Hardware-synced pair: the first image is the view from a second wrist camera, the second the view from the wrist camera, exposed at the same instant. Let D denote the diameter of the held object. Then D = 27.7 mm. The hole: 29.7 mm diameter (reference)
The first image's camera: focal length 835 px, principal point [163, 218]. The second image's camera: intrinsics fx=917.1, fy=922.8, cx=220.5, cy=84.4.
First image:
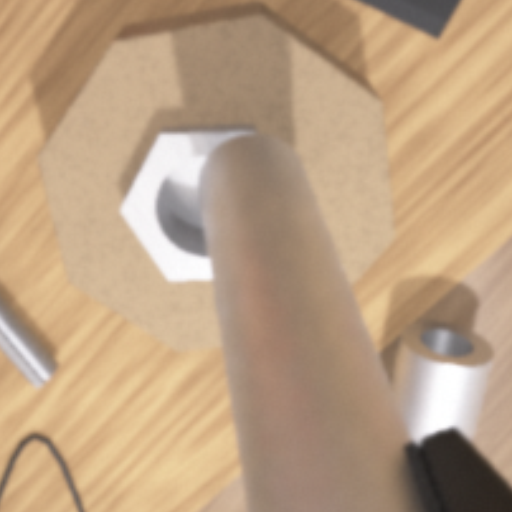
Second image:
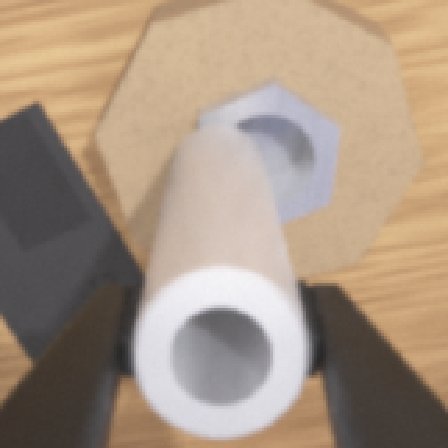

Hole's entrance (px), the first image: [209, 208]
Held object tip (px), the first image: [250, 181]
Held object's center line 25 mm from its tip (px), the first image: [264, 232]
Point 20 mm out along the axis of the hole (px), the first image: [207, 238]
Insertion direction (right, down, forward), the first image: [0.08, -0.37, 0.92]
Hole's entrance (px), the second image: [265, 161]
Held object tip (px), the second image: [218, 170]
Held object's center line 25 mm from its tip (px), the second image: [218, 191]
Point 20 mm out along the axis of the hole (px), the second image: [269, 189]
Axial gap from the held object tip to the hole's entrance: 4.8 mm
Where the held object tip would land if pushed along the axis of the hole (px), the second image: [218, 164]
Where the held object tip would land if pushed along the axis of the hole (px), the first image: [250, 175]
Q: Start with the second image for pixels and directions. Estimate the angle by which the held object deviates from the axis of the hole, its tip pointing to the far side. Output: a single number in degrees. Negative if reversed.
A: 11
